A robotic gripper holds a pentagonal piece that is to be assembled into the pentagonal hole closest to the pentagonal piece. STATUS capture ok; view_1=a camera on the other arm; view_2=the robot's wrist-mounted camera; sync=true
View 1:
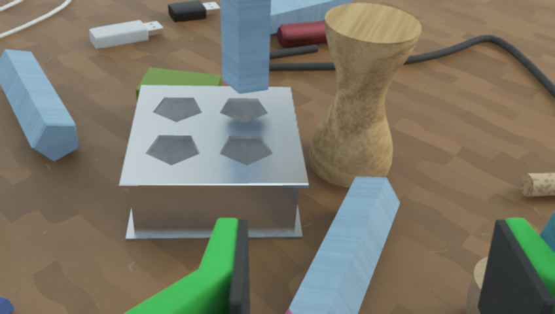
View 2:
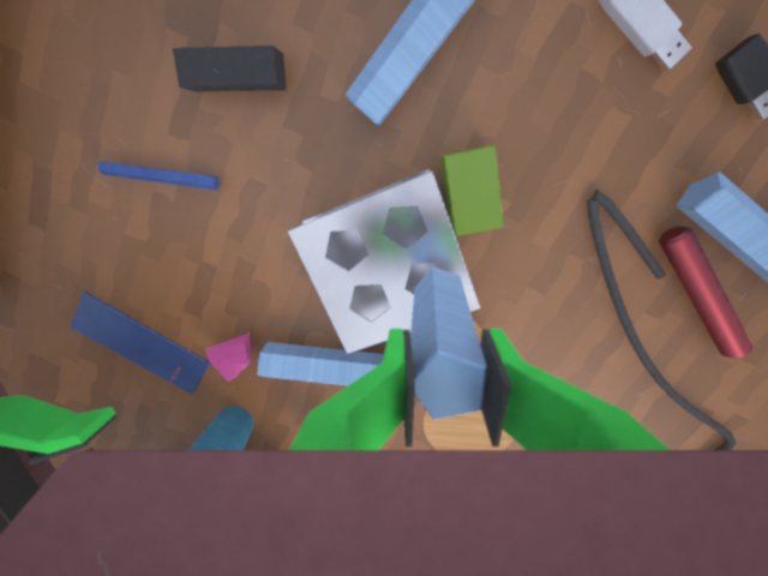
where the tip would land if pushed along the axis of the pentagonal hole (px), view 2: [437, 281]
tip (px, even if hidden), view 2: [439, 288]
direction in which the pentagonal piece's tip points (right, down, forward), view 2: [0.10, -0.32, 0.94]
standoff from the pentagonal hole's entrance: 12 mm
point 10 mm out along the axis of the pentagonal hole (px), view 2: [427, 287]
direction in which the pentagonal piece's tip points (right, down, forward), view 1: [-0.04, 0.78, 0.63]
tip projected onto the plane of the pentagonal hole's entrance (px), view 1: [247, 102]
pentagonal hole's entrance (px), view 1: [243, 108]
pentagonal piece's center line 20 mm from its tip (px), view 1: [248, 44]
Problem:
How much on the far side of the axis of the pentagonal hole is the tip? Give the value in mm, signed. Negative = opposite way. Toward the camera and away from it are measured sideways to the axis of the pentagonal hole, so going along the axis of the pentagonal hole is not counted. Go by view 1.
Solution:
6
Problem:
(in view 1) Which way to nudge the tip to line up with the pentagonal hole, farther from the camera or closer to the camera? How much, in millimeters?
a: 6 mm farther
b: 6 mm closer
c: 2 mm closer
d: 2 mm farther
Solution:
b
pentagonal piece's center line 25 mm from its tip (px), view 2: [440, 306]
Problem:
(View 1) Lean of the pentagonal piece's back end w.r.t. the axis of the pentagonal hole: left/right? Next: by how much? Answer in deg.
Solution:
1.4 degrees left
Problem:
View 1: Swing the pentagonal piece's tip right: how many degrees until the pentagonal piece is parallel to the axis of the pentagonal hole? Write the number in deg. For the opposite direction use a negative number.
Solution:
-1.4
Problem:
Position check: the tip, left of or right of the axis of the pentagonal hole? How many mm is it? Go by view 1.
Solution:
2 mm right
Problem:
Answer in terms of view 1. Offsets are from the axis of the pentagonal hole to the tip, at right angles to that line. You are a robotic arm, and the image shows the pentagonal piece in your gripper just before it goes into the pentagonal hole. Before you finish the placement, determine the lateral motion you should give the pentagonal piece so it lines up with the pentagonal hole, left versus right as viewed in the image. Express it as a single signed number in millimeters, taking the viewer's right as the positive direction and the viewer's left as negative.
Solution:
-2 mm
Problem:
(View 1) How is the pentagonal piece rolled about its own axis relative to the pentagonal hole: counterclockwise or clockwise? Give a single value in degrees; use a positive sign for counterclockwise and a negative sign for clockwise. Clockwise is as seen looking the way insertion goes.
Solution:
-22.5
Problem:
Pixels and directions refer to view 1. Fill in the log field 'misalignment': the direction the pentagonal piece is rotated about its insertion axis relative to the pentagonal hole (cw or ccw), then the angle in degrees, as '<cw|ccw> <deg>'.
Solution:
cw 22.5
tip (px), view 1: [248, 82]
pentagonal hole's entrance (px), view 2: [426, 281]
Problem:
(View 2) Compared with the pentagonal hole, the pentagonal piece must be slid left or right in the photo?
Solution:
Left
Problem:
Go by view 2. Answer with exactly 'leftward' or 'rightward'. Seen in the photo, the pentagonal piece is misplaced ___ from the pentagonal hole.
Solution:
rightward
